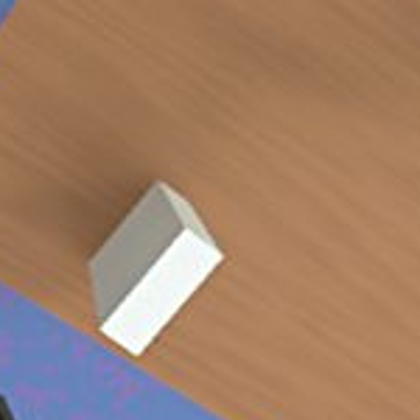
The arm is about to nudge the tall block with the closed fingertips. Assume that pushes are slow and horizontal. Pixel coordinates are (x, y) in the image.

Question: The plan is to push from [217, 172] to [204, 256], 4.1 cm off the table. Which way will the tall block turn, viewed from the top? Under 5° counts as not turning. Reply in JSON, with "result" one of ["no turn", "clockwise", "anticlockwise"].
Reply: {"result": "clockwise"}
